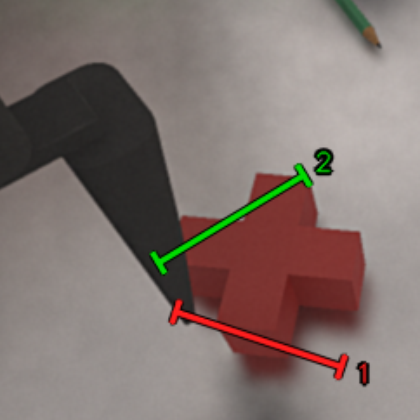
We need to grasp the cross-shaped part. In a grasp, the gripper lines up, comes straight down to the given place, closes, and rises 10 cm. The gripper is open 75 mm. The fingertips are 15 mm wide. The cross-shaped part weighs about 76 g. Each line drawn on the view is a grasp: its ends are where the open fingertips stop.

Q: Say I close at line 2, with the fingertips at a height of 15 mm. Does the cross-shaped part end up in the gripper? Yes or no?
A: No
